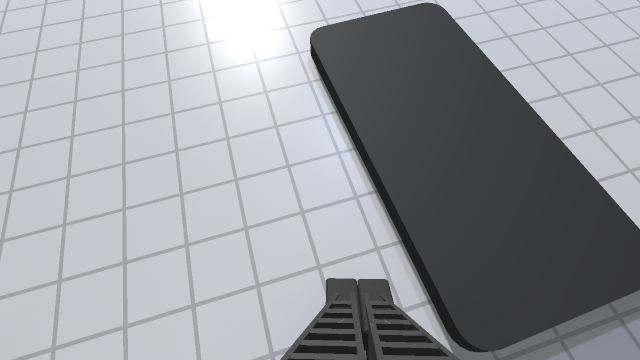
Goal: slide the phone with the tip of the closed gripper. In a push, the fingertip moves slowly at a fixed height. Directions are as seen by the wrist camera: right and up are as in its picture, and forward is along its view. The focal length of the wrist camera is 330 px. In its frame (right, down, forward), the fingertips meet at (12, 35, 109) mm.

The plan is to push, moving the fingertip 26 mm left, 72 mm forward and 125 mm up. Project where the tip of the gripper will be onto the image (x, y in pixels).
(293, 16)

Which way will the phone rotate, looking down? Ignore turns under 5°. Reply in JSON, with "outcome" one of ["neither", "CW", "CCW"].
{"outcome": "neither"}

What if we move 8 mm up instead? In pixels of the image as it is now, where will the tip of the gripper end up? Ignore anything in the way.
(356, 262)

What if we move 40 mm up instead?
(356, 165)
